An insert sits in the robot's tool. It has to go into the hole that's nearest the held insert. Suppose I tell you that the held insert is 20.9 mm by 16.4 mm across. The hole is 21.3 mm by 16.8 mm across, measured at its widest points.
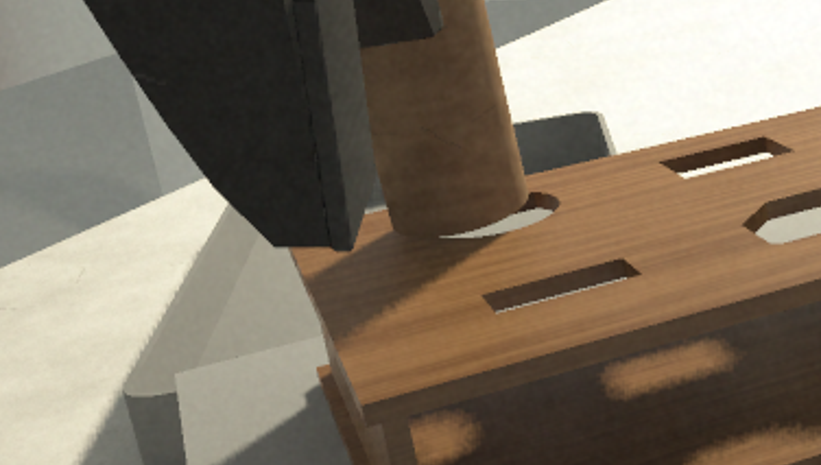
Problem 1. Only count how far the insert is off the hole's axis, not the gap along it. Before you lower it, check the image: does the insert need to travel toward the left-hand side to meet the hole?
No
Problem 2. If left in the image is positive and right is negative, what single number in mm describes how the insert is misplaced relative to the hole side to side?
+4.3 mm
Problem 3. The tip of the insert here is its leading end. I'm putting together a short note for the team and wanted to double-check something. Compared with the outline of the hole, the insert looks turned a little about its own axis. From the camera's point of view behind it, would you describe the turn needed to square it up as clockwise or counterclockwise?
Counterclockwise
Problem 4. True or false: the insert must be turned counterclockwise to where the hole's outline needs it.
True
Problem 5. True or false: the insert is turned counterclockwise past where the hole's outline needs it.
False
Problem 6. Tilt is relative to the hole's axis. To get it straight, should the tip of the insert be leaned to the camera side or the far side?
Lean it 4.1° to the camera side.
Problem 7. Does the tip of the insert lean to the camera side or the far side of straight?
It leans to the far side, by 4.1°.
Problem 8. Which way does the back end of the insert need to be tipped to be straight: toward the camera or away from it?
The back end needs to be tipped away from the camera.
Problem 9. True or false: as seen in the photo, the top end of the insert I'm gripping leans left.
True
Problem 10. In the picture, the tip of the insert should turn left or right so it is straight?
left
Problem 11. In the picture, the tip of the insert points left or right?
right
